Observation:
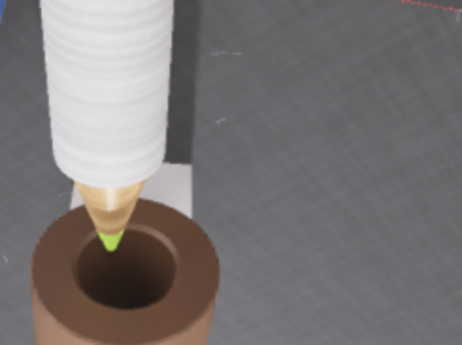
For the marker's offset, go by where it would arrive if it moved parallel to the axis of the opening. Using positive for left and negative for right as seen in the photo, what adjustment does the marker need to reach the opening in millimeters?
-3 mm
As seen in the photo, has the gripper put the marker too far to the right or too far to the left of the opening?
It has put it too far to the left.
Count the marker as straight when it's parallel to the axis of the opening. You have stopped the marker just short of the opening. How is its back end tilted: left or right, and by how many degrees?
Left, 2°
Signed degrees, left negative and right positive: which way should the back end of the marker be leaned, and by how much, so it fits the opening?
+2°
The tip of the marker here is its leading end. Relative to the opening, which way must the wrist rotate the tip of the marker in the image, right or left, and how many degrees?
Left, 2 degrees
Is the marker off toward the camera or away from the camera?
toward the camera
